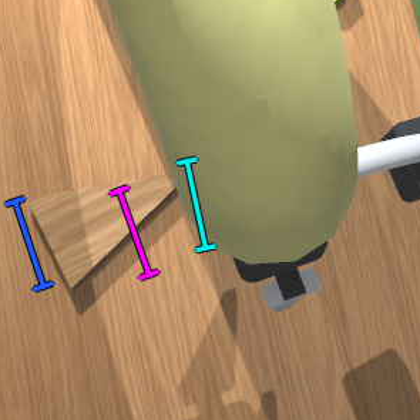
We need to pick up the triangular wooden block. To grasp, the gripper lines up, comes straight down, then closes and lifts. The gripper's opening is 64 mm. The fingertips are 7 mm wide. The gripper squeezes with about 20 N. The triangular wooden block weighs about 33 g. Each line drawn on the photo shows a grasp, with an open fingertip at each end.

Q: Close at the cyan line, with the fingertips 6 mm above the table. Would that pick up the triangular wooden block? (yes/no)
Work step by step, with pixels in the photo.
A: Open fingertips: (186, 161) and (205, 248)
Way in: clear.
The fingers overlap it by 8 mm from their tips.
Width at the pads: 4 mm
Once gripped, the pads press on it about 20° from head-on.
Weight: about 33 g
Center of mass: (99, 220), 71 mm horizontally from the middle of where it's gripped
The pads can hold that.
Answer: yes
